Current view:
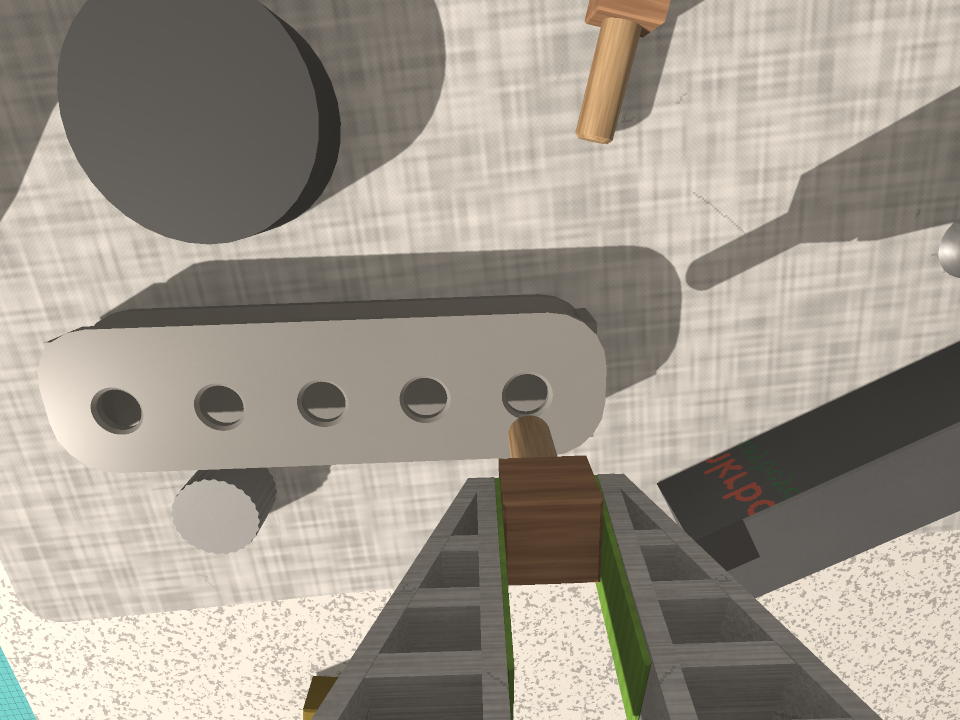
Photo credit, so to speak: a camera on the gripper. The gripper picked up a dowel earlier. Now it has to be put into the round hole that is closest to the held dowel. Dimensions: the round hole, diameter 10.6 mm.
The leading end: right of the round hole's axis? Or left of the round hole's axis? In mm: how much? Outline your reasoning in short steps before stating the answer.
Leading end at (528, 432), round hole at (527, 395)
Gap along the axis ≈ 20.7 mm
Pushed straight in, it lands at (520, 396)
Its miss has a component of 6.9 px left
Scale that way ≈ 4.16 px/mm
Offset = 6.9 / 4.16 = 1.7 mm
So: 1.7 mm left
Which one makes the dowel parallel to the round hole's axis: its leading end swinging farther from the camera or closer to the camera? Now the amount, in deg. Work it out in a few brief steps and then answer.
If it were straight, the dowel would be seen about 26° from end-on
It's seen about 26° from end-on
Its back end leans 26 - 26 = 0°
So: 0 degrees
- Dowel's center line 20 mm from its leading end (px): (539, 481)
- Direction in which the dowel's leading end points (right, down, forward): [-0.02, -0.32, 0.95]
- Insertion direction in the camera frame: [-0.02, -0.32, 0.95]
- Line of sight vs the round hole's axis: 22 degrees
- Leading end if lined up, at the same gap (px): (536, 432)
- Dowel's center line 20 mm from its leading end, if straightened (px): (539, 481)
